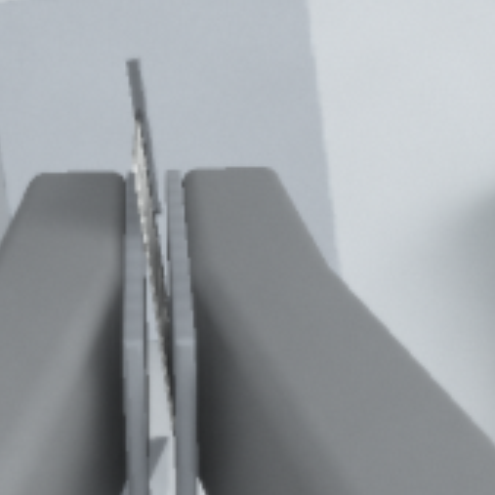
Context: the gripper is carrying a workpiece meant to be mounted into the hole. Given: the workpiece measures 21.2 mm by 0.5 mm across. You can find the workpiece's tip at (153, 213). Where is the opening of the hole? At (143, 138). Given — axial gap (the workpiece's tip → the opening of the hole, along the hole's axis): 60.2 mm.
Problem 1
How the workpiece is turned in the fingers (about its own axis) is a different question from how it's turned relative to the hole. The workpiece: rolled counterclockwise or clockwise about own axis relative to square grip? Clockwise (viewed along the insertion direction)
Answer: counterclockwise
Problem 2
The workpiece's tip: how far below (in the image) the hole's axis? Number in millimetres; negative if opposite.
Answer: 0.2
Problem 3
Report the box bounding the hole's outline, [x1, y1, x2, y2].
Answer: [125, 60, 160, 215]
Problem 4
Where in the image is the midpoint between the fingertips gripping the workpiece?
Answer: (156, 269)
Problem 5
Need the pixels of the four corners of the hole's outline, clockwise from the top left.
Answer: (125, 61), (138, 60), (160, 213), (148, 215)
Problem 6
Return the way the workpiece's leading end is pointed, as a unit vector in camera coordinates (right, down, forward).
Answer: [-0.03, -0.17, 0.98]
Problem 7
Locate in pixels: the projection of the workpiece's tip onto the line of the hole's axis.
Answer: (141, 211)
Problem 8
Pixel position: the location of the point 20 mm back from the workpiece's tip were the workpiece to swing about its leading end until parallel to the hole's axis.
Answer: (154, 254)
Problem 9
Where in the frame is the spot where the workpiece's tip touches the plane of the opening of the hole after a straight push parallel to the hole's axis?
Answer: (151, 139)
